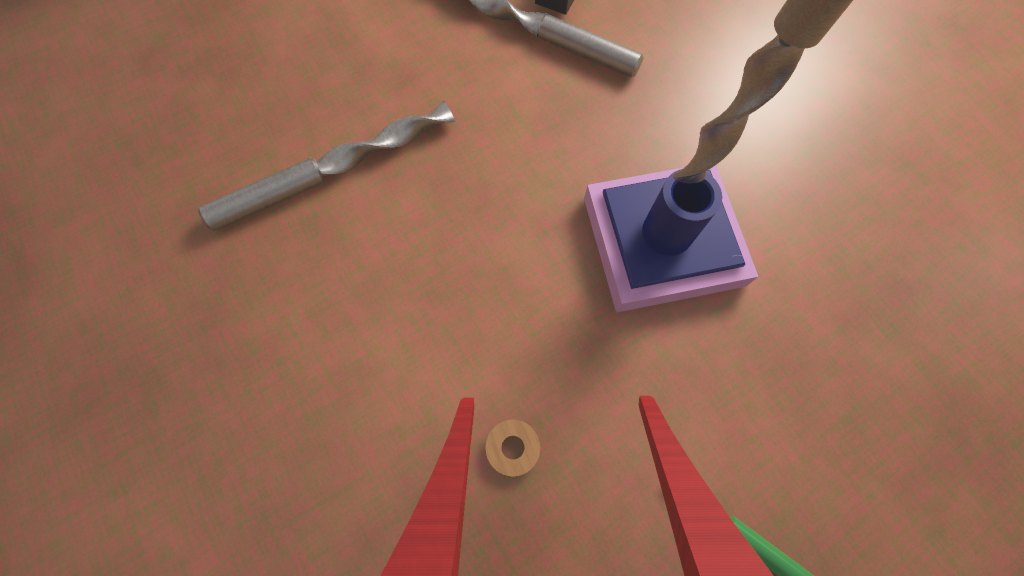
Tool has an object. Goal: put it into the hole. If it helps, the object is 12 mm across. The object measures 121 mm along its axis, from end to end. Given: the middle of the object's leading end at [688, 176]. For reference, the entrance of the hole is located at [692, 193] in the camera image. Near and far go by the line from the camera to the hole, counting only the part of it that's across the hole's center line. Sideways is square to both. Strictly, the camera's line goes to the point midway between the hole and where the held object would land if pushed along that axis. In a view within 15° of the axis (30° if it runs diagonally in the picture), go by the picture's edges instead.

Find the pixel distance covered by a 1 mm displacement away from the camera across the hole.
2.4
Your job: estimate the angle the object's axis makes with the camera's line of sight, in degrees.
38
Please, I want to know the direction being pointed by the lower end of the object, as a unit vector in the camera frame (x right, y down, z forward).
[-0.09, 0.33, 0.94]
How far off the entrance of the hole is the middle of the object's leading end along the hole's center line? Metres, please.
0.0086 m
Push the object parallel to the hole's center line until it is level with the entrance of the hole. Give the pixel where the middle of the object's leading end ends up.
[681, 188]
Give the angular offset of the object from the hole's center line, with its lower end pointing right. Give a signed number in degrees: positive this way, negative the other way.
-3
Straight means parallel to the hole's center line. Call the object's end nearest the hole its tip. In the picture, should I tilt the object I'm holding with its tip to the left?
No
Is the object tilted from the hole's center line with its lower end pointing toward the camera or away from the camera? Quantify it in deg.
3° toward
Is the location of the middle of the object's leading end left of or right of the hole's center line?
left
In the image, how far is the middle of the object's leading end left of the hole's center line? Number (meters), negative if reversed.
0.0044
